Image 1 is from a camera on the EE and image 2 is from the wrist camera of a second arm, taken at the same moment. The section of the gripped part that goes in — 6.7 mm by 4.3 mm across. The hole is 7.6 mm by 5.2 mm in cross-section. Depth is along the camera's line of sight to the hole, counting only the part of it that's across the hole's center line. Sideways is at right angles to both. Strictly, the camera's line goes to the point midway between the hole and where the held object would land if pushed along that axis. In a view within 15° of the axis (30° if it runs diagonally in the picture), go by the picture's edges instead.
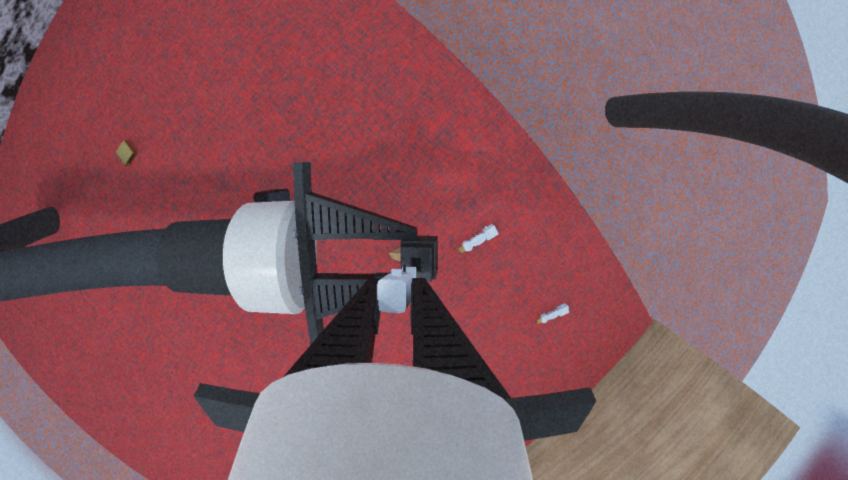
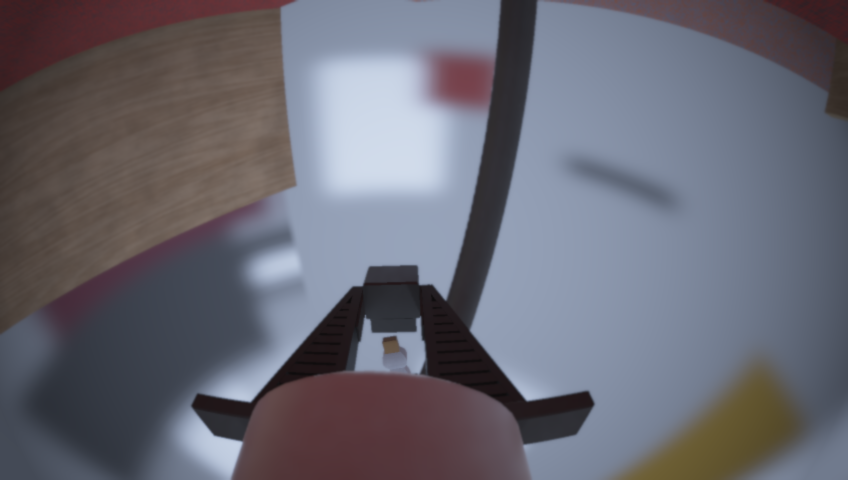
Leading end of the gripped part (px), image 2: (389, 338)
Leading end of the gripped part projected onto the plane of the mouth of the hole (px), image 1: (415, 270)
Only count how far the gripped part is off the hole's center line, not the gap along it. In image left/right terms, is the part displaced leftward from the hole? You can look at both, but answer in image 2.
Yes
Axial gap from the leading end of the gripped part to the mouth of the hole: 8.1 mm
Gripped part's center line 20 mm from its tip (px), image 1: (405, 281)
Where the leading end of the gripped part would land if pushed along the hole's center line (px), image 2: (388, 323)
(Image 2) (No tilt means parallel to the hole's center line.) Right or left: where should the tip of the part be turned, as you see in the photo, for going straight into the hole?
right
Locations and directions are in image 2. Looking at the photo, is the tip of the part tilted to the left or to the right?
To the left.
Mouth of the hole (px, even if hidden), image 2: (394, 323)
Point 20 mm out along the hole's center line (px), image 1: (409, 276)
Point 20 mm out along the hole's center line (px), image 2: (397, 358)
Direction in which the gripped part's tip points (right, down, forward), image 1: [0.13, -0.08, 0.99]
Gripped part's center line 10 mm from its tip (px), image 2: (394, 355)
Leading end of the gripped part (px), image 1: (412, 274)
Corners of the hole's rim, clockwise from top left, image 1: (411, 257), (420, 258), (420, 271), (411, 271)
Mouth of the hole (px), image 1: (415, 264)
